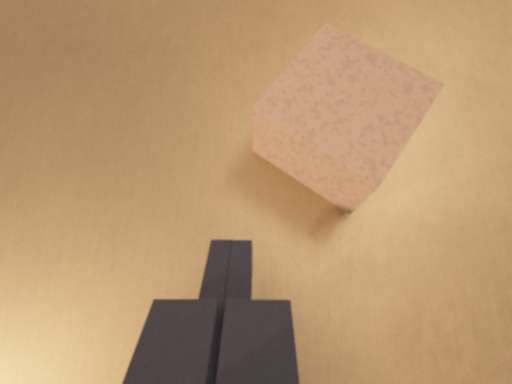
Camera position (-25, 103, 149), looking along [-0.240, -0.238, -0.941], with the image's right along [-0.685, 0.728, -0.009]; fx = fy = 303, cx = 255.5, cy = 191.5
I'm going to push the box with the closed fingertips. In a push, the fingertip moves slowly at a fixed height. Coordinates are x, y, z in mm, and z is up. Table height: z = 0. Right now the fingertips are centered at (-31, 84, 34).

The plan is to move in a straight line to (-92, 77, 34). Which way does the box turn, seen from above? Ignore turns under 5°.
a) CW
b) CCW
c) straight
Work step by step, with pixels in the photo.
The push goes from (232, 253) to (321, 136).
In the photo, it goes mostly up.
The center of mass is at (338, 121). Projected to the push's height, it's at (345, 104).
The push's line passes through the center of mass.
Pushing up, through the center of mass, slides it with almost no turn.
Answer: c
